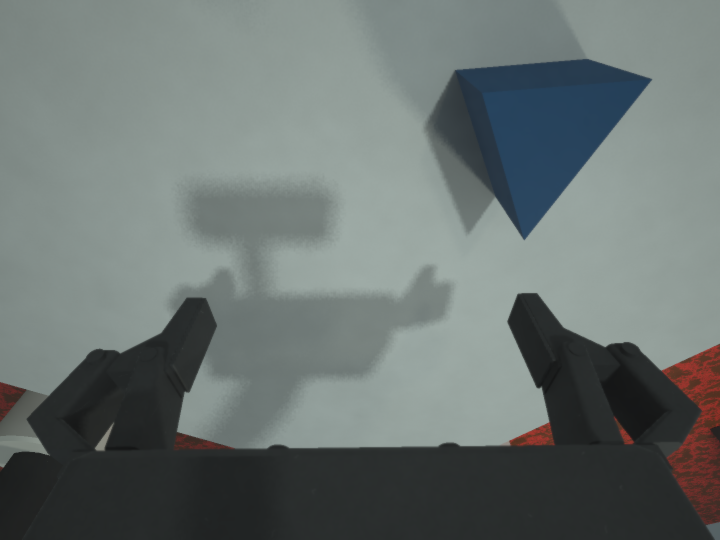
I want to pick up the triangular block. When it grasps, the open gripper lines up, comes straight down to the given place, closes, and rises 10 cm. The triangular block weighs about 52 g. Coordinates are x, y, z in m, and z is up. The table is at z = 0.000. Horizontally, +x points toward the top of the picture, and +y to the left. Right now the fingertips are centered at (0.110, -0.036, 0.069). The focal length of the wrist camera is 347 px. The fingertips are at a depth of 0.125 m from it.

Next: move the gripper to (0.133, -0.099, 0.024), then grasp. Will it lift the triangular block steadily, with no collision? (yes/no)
yes
